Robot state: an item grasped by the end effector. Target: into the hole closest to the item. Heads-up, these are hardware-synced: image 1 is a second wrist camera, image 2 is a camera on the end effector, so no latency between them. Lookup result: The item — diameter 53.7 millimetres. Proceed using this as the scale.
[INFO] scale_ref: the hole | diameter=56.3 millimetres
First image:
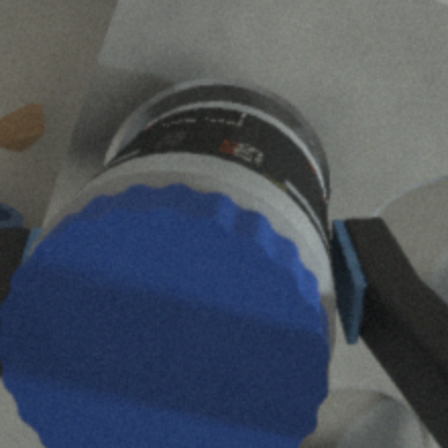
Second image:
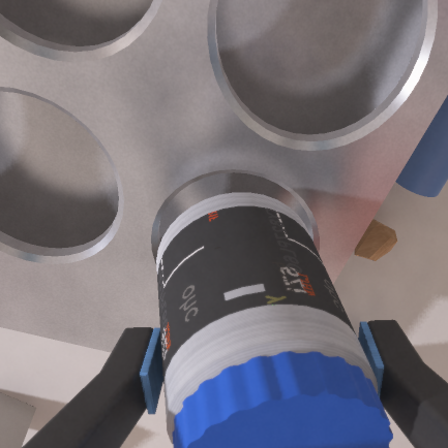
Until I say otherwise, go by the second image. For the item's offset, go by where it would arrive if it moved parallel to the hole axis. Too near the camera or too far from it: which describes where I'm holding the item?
Too near the camera.
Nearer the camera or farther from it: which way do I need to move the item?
Farther from it.
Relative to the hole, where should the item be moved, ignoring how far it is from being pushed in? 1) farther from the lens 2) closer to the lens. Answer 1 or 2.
1
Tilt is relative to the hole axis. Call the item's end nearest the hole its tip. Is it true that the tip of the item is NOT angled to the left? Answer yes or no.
no
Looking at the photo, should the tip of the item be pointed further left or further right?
It should be pointed further right.
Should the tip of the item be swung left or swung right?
It should be swung right.
